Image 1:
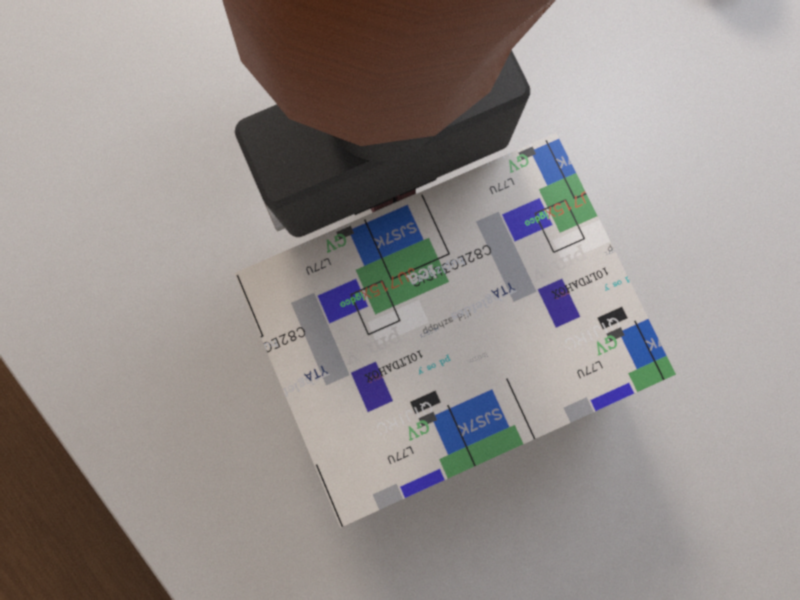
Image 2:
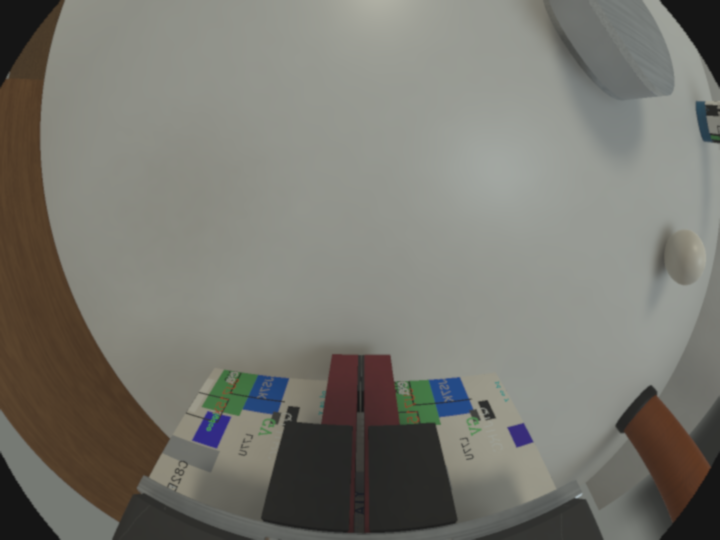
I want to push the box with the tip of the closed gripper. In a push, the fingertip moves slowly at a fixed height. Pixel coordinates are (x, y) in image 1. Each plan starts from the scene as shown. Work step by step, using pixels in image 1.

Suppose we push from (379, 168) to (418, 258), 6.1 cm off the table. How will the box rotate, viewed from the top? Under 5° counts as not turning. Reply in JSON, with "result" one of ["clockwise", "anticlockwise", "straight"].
Center of mass: (446, 330)
The line of the push goes through the center of mass.
That leaves almost no lever to turn it.
Answer: {"result": "straight"}

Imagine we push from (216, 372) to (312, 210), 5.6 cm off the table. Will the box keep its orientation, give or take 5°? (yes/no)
Center of mass: (446, 330)
Looking along the push, its line passes 9.0 cm left of the center of mass.
Pushing on the left turns it clockwise.
Answer: no
